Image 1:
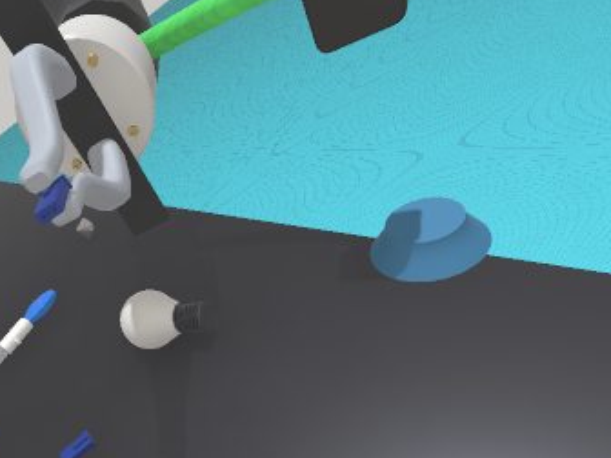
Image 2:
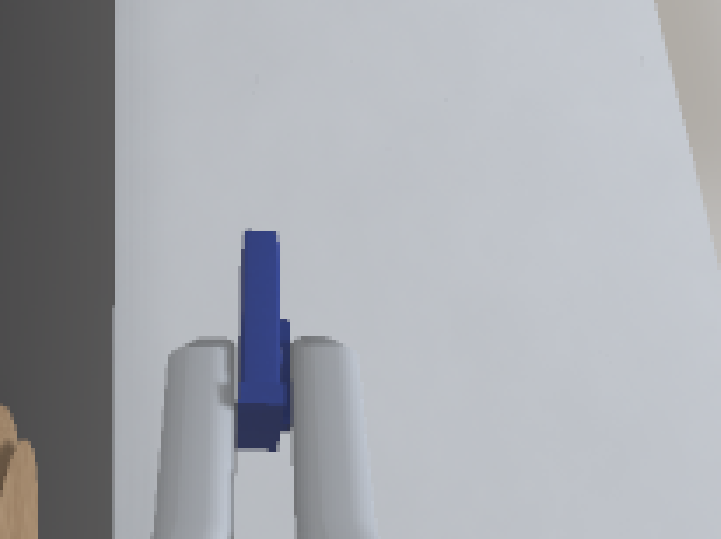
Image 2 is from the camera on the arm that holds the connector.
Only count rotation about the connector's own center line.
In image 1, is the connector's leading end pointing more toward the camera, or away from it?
toward
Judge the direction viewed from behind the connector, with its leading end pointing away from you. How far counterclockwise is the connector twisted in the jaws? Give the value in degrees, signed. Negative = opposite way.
-4
